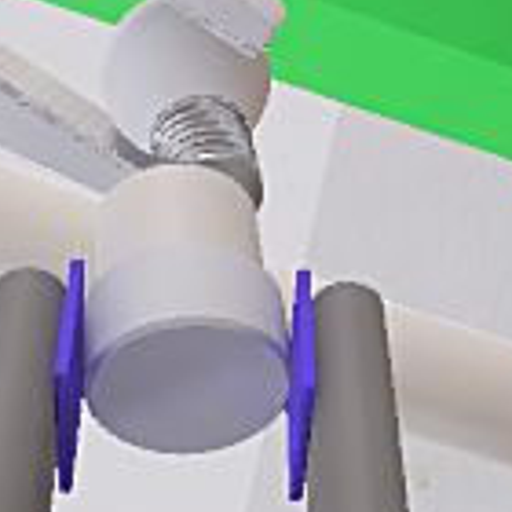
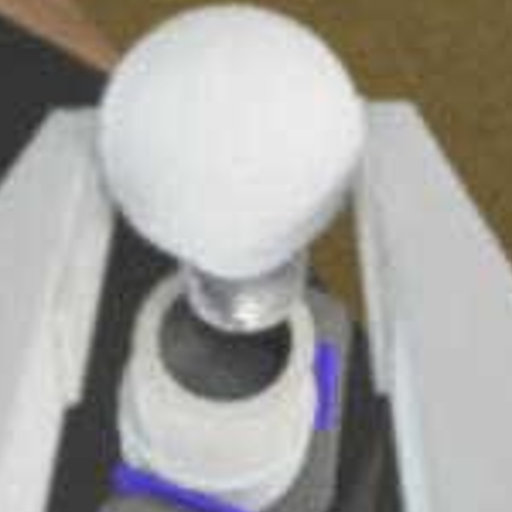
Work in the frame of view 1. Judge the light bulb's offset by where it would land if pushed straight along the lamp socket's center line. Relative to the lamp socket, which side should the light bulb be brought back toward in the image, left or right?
Left

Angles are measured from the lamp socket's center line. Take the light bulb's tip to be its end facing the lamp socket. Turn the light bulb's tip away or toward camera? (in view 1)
away

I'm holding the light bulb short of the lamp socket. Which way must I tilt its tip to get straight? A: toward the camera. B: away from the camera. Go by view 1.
B

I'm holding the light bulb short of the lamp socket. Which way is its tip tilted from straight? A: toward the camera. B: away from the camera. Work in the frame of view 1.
A

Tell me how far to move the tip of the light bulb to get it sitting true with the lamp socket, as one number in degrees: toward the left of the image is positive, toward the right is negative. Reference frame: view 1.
4°

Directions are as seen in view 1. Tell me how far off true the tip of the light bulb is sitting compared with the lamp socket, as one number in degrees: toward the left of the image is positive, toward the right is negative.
-4°

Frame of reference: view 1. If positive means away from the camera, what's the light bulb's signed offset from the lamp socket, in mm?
+0.7 mm

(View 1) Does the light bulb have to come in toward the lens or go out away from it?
in
